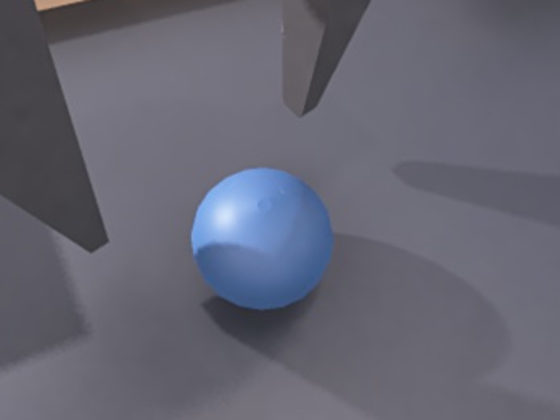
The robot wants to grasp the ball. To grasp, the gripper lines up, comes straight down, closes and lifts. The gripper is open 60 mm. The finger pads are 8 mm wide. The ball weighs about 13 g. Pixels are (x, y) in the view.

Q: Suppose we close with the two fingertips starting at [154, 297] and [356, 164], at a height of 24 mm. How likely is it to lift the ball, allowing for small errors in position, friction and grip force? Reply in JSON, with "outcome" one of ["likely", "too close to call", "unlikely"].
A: {"outcome": "too close to call"}
